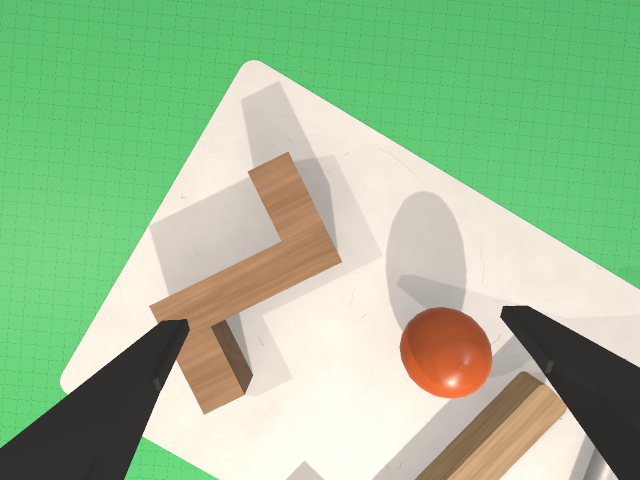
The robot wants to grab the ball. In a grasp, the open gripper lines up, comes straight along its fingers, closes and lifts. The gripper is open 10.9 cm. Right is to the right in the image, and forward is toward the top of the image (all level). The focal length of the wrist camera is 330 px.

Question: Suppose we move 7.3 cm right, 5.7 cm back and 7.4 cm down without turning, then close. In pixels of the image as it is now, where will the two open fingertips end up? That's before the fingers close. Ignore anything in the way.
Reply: (364, 386) and (551, 377)

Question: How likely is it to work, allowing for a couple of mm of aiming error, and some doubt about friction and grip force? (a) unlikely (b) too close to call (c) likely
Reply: a

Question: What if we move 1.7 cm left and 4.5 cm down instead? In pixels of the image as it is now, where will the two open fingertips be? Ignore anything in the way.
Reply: (189, 298) and (414, 289)

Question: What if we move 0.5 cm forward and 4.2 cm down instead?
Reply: (222, 289) and (451, 279)

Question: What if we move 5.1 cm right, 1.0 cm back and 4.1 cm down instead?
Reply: (330, 321) and (557, 311)

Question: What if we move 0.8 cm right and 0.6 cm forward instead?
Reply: (210, 307) and (522, 294)
